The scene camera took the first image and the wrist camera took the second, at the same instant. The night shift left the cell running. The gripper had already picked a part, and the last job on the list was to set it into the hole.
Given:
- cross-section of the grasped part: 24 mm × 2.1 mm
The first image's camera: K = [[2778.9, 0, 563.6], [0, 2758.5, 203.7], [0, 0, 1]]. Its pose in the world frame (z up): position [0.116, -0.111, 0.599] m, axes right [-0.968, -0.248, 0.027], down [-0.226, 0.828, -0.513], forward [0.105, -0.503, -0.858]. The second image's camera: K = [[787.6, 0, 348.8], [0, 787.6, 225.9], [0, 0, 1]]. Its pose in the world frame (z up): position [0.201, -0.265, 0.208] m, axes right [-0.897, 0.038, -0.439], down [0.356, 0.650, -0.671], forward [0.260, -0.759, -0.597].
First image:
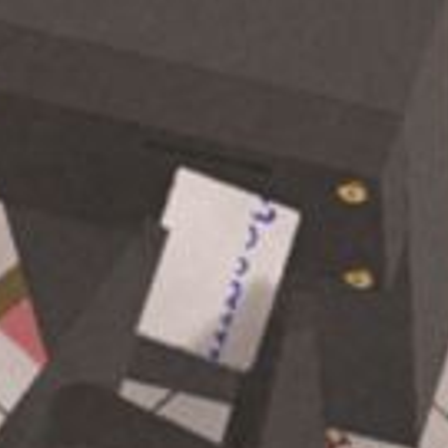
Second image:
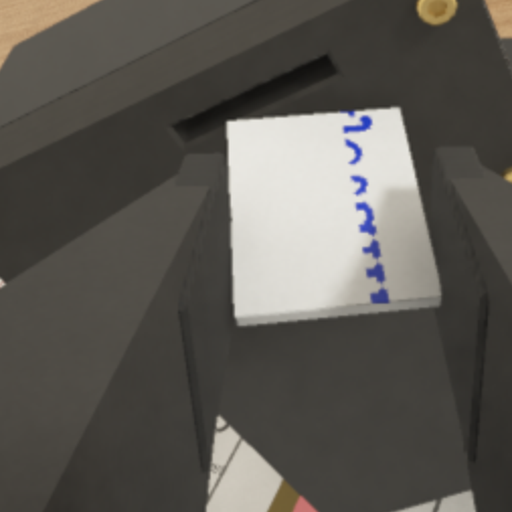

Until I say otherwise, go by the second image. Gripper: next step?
Swing the part's rear end 6° left and 11° towards the camera, pivoting on its leading end. Turn it 26° counterclockwise, as seen from its rear end. Move the part 8.7 mm left and 0.7 mm towards the camera. Then guide it straight in.
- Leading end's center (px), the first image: [239, 191]
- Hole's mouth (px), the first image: [204, 158]
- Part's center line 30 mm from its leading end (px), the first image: [191, 340]
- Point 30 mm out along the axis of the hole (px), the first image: [152, 294]
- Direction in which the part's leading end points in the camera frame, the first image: [0.26, -0.91, 0.31]
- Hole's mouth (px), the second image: [252, 102]
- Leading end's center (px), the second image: [314, 119]
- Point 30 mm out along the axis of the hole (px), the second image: [238, 244]
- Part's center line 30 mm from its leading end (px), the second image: [338, 297]
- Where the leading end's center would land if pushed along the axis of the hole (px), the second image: [314, 110]
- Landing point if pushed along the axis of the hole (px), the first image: [243, 181]
